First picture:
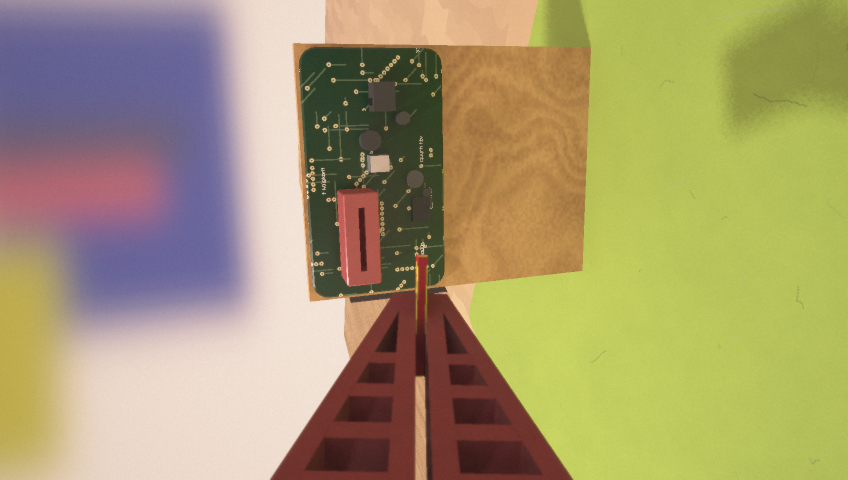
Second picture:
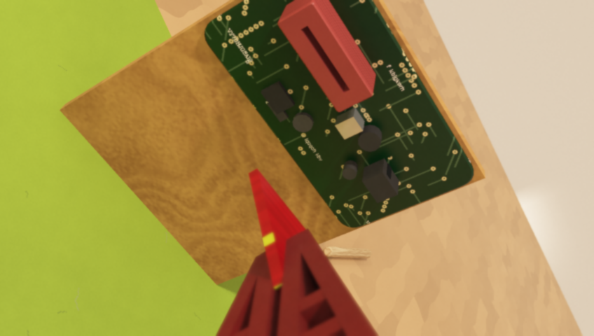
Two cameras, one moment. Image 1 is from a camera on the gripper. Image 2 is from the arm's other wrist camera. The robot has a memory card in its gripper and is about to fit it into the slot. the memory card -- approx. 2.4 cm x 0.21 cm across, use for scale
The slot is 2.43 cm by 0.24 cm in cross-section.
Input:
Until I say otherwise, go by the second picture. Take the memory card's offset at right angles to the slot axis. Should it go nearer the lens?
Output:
No

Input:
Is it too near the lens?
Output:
Yes

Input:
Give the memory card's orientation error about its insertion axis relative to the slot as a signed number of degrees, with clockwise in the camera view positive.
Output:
5°

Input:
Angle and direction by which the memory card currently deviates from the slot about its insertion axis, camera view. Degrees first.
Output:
5° clockwise

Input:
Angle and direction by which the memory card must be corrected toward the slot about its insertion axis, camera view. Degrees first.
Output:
5° counterclockwise

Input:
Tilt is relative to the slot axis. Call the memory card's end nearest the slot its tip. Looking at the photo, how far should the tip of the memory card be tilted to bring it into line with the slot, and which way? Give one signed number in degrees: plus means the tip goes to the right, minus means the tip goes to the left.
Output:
21°

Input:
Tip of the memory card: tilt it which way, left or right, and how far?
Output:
21° to the right
